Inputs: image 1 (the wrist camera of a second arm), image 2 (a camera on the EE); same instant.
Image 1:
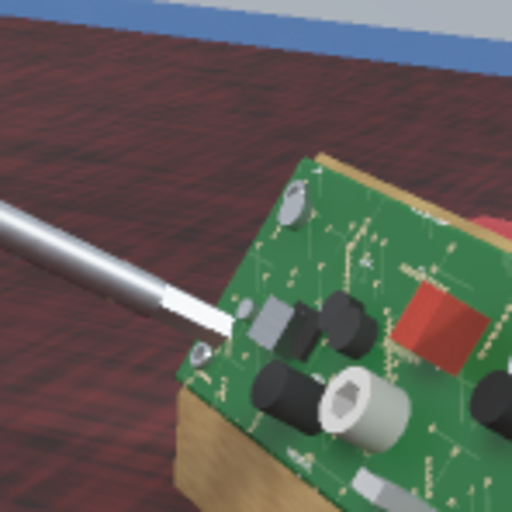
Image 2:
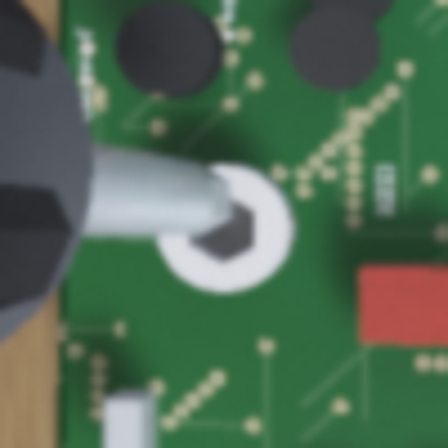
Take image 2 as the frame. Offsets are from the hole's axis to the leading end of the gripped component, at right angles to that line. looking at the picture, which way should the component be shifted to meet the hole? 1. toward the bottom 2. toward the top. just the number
1
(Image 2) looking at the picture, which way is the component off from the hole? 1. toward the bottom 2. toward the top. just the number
2
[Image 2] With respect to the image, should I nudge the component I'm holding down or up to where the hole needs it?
down
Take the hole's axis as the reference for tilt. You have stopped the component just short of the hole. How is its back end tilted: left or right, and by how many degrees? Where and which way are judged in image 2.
Left, 3°
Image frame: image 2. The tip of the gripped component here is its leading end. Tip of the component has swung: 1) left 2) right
2
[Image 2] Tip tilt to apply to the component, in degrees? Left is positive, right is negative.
+3°
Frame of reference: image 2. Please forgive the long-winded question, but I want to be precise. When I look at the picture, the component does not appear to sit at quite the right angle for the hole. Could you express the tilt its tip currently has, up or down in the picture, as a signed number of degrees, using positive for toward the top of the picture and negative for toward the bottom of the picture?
-2°
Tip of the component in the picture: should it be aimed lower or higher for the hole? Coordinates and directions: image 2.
higher
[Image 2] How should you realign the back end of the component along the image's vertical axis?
Tilt it down
